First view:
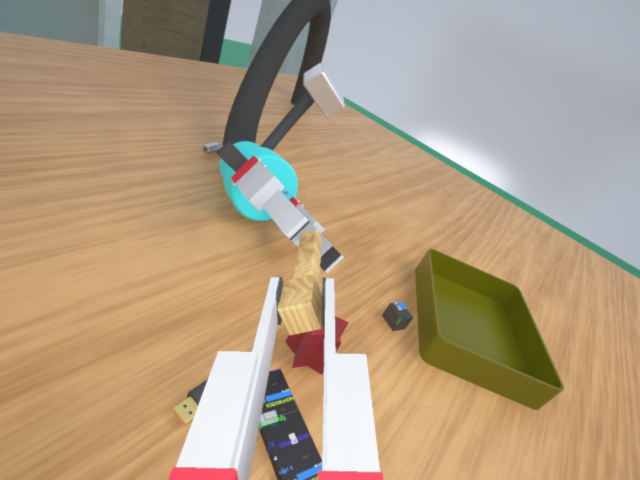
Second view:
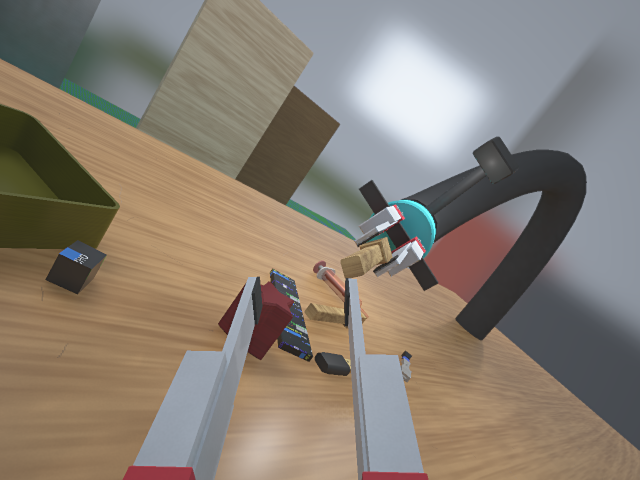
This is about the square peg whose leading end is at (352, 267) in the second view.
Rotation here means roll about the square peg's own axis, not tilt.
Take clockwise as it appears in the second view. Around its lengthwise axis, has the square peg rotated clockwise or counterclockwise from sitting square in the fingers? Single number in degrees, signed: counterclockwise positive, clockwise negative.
-17

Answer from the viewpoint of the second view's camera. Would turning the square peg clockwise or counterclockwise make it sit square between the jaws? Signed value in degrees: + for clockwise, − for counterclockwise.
-17

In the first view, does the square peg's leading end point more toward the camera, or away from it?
Away

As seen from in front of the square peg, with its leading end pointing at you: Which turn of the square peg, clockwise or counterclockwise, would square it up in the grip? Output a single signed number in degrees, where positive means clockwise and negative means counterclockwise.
-17
